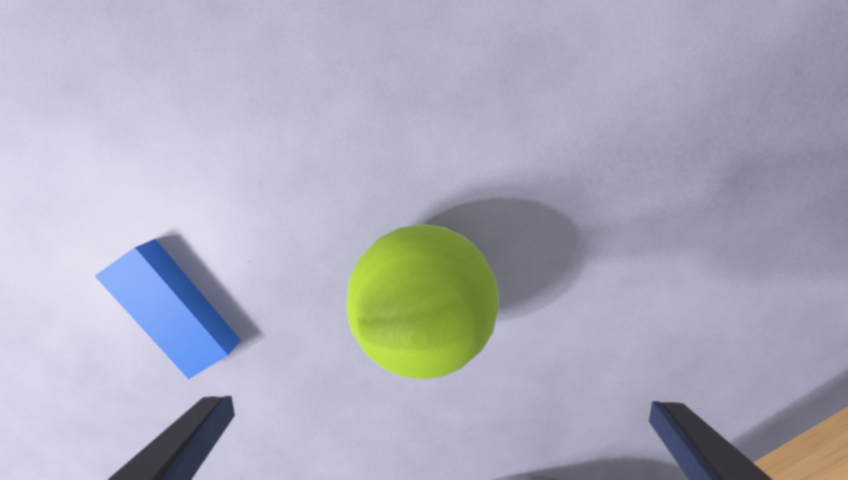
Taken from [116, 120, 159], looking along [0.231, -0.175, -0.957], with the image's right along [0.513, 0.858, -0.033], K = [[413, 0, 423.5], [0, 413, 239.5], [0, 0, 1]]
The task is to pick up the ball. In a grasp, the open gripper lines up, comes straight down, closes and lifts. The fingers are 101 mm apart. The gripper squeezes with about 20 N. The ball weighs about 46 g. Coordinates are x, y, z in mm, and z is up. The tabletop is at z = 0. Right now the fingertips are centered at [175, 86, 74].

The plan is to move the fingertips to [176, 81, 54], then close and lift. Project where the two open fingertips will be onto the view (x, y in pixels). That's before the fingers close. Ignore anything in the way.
[255, 368] and [600, 372]

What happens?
The fingers miss it, and close on air.

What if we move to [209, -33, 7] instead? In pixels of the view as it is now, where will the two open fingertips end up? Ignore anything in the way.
[152, 465] and [364, 469]

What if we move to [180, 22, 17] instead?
[186, 384] and [432, 387]

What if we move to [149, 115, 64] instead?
[281, 250] and [701, 251]

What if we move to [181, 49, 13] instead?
[243, 351] and [491, 353]

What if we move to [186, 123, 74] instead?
[381, 374] and [819, 379]

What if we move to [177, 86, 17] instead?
[308, 307] and [575, 308]

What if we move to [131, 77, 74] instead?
[84, 279] and [532, 280]
